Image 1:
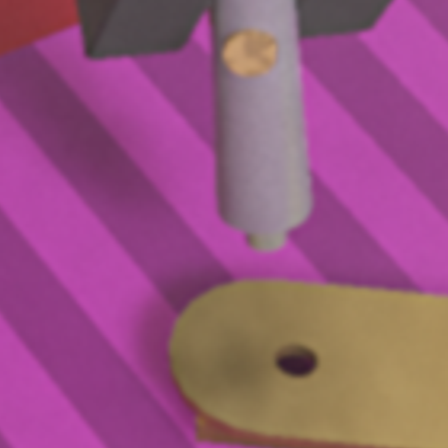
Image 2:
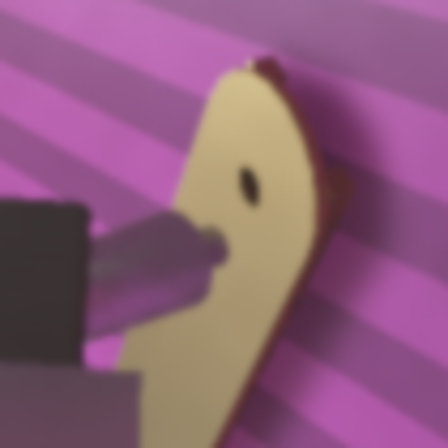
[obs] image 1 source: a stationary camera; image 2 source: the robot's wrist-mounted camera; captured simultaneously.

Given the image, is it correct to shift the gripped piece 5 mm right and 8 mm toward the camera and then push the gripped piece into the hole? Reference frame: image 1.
Not yet. Tilt the gripped piece's rear end 8° right and 7° toward the camera, pivoting on its tip. Then make that move, and slide it straight in.
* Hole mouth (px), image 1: (296, 360)
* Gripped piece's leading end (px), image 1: (265, 239)
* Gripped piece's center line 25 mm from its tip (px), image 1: (253, 45)
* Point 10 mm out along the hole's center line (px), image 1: (305, 296)
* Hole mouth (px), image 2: (249, 186)
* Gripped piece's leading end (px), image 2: (215, 245)
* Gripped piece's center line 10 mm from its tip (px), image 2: (136, 273)
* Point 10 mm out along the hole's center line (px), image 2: (166, 210)
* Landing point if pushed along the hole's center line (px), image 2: (296, 221)
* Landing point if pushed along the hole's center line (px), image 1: (258, 299)
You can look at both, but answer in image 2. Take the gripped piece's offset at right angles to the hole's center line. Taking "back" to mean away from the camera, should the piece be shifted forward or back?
back
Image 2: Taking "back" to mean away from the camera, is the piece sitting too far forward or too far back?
too far forward
